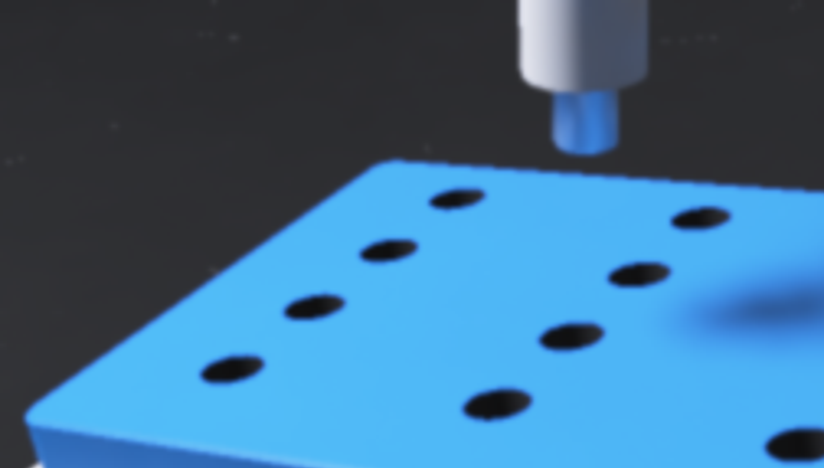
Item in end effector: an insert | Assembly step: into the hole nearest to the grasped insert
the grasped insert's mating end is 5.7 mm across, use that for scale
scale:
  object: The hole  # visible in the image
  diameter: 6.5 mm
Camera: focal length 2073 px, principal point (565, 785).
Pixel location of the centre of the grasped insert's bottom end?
(586, 142)

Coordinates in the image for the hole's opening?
(571, 336)

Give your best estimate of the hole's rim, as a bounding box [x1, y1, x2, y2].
[538, 321, 605, 351]

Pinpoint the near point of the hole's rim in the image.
(573, 351)

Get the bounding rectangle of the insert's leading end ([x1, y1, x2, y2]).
[555, 130, 618, 154]

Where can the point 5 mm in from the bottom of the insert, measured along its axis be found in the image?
(585, 86)

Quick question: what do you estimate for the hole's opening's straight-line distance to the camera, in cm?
19.9 cm

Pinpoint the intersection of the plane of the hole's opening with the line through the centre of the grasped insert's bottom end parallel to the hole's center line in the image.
(609, 330)

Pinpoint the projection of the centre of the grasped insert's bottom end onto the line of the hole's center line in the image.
(546, 148)

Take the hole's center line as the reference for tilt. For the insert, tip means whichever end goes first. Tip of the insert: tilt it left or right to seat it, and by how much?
Right by 6°

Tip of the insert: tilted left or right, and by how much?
Left by 6°
